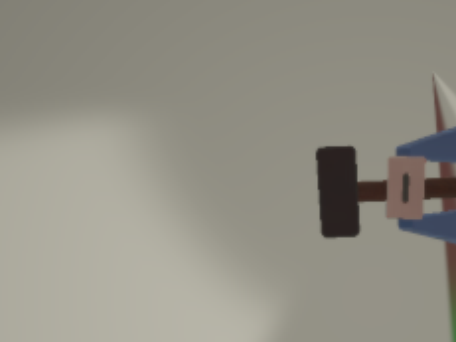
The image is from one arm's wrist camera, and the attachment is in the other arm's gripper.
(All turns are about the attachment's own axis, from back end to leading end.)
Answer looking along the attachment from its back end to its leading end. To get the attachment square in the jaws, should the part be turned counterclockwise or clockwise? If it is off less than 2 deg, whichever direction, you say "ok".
clockwise
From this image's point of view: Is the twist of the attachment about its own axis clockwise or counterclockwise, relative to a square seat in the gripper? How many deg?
clockwise, 5 deg
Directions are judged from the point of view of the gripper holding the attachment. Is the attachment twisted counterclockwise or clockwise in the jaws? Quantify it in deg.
counterclockwise, 5 deg
